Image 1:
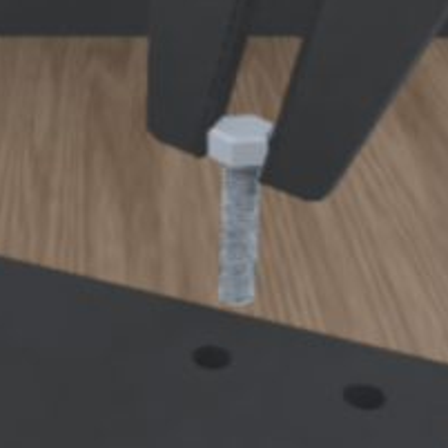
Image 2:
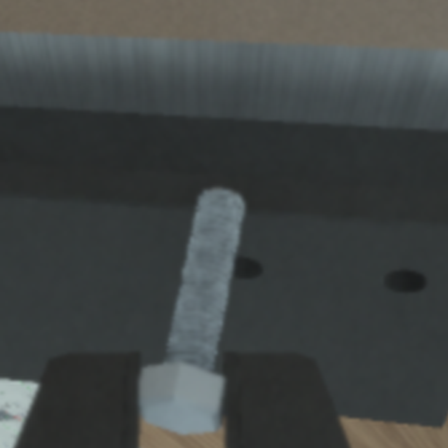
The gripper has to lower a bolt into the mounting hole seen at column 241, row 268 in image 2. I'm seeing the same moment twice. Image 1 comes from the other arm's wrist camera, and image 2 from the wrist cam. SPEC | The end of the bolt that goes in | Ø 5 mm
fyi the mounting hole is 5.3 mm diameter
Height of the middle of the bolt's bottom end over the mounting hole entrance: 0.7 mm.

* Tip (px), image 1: [236, 295]
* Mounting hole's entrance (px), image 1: [211, 357]
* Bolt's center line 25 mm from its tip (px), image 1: [243, 128]
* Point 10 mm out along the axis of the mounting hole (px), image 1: [215, 290]
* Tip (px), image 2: [221, 201]
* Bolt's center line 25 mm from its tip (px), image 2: [178, 415]
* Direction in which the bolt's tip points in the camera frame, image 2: [0.18, -0.86, 0.48]
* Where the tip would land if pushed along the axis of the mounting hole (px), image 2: [222, 197]
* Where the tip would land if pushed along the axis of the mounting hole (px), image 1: [235, 299]
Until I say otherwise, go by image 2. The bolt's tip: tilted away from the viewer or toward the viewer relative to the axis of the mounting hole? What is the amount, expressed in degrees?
0°
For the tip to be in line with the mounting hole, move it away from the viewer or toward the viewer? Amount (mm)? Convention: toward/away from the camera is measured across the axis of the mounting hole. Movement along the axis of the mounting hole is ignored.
Away, 14.0 mm
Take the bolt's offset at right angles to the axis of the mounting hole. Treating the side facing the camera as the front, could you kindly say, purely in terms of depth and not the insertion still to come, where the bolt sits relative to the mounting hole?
In front of it
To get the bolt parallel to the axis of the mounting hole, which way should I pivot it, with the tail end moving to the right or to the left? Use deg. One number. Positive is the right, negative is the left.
1
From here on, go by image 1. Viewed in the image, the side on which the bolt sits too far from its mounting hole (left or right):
Right
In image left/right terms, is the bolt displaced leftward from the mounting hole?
No
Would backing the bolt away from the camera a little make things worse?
Yes
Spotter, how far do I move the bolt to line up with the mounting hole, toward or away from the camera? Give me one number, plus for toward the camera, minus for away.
+14.2 mm
